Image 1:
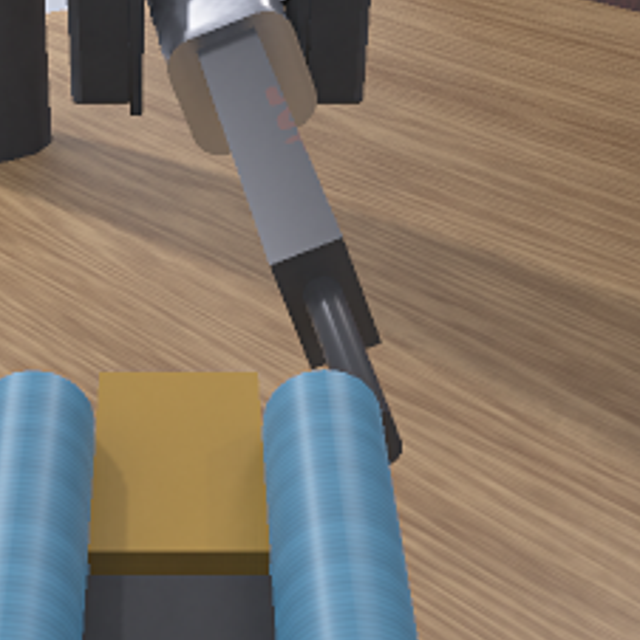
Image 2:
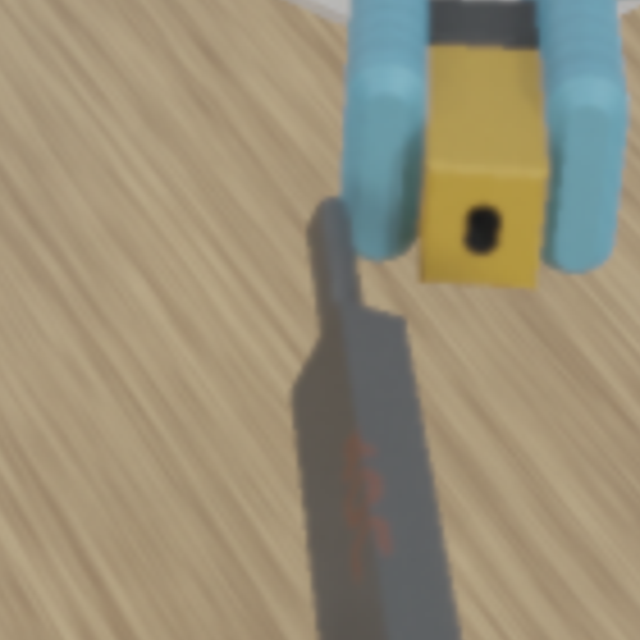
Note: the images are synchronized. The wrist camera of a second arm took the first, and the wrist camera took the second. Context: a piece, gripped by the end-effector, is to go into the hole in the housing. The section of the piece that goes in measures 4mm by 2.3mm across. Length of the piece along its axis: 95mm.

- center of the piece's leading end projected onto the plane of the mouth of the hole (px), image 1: (378, 441)
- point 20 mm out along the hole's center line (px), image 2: (488, 425)

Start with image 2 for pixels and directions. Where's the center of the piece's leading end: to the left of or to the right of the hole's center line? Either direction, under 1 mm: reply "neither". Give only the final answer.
left

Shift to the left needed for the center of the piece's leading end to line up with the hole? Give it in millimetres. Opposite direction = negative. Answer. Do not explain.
-10.3
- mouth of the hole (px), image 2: (482, 230)
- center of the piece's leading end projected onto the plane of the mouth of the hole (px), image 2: (327, 216)
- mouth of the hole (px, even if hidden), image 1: (178, 447)
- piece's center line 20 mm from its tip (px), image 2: (355, 415)
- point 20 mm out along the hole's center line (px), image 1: (178, 263)
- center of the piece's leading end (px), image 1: (377, 438)

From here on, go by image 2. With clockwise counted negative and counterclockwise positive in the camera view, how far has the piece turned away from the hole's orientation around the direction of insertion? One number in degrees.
-20.3°

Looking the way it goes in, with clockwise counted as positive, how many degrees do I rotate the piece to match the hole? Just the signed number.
-20.3

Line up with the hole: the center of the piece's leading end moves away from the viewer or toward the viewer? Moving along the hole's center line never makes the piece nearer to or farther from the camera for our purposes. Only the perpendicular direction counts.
away

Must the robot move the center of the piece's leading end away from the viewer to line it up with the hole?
yes
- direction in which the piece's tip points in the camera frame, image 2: [-0.07, -0.44, 0.89]

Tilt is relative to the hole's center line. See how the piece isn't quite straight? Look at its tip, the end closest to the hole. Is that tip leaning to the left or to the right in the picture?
Left

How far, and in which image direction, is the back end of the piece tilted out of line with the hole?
6.9° to the right

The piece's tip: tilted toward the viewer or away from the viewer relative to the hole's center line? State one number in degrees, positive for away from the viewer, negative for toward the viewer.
-0.7

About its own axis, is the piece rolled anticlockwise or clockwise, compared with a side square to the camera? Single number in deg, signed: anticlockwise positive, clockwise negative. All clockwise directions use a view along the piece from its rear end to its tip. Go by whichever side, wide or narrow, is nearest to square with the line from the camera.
-29.8
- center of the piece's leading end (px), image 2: (327, 219)
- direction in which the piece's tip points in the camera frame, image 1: [0.12, 0.55, -0.82]

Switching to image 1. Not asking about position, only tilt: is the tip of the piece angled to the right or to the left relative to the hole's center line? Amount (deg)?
6.9° right

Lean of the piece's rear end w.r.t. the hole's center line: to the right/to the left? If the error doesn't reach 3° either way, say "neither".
left
